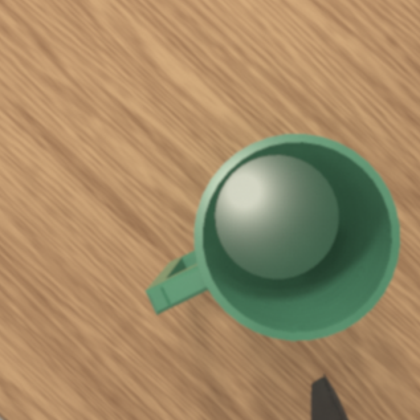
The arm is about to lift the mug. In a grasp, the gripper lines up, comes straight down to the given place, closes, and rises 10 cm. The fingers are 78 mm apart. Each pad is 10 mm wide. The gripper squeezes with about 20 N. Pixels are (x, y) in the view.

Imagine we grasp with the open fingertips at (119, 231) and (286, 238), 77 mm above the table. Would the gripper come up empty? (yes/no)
no
